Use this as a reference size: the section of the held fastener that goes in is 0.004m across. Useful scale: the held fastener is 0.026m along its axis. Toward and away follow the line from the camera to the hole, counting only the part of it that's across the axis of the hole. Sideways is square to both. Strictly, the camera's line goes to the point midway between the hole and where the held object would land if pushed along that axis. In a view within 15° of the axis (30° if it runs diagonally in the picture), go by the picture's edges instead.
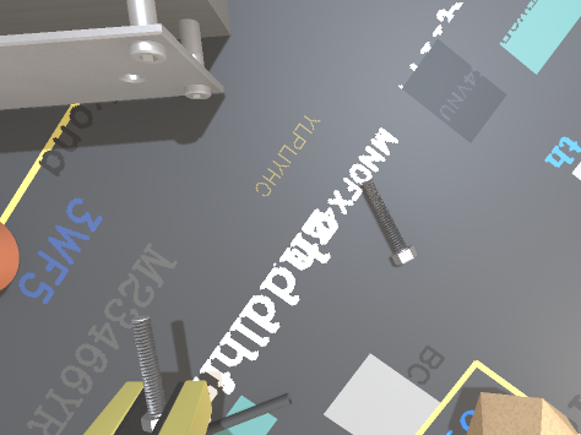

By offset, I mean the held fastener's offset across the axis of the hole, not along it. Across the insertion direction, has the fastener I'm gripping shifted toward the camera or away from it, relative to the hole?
It has shifted toward the camera.

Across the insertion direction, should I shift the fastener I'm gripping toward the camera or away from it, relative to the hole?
I should shift it away from the camera.

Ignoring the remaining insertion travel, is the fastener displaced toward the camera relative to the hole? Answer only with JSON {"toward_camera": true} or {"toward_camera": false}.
{"toward_camera": true}

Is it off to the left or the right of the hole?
left
